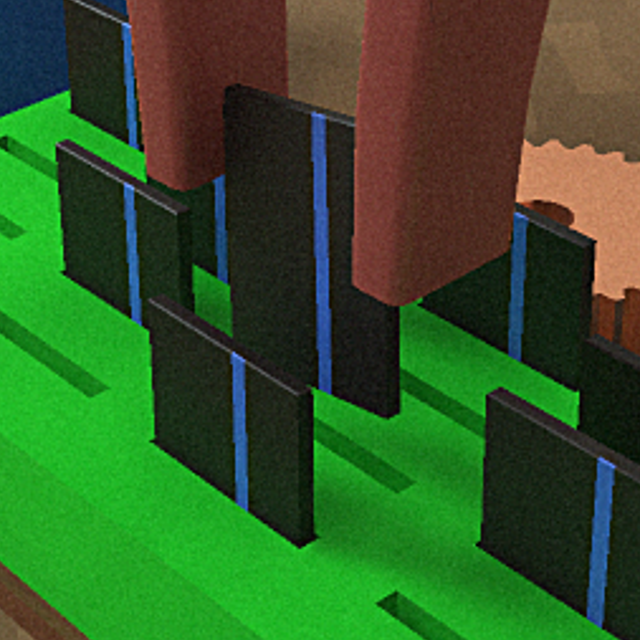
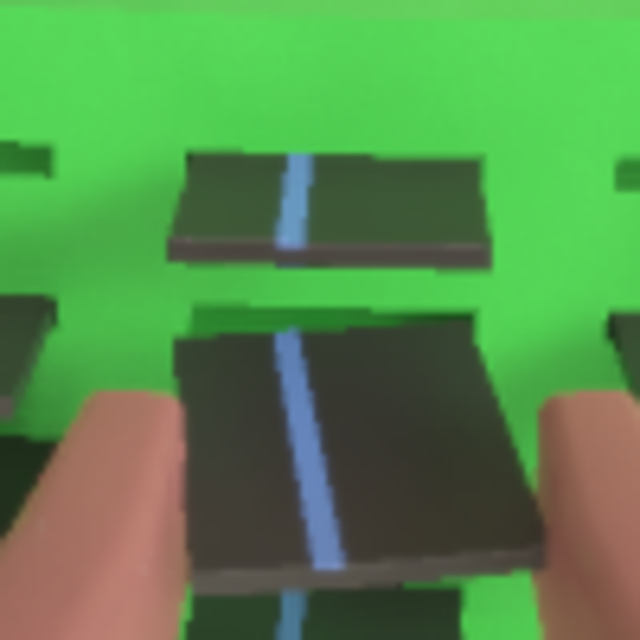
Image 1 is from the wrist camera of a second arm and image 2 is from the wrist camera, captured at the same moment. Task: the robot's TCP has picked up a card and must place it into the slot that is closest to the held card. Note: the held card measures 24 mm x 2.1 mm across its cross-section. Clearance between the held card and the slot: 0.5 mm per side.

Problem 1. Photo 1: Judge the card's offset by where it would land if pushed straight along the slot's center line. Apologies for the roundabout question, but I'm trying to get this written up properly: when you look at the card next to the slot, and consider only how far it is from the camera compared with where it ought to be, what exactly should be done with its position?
Move it farther from the camera
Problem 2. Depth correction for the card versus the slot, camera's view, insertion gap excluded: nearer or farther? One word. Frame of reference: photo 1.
farther
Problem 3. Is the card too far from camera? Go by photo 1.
No
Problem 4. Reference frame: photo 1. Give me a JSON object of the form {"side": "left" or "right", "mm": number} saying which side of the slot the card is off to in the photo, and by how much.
{"side": "left", "mm": 1}
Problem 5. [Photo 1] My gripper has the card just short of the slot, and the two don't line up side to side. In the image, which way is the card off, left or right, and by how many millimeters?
Left, 1 mm
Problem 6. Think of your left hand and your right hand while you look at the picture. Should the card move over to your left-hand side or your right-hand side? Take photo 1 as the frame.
It should move over to the right-hand side.
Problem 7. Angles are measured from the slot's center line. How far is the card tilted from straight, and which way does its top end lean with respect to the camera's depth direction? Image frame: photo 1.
10 degrees, top end away from the camera
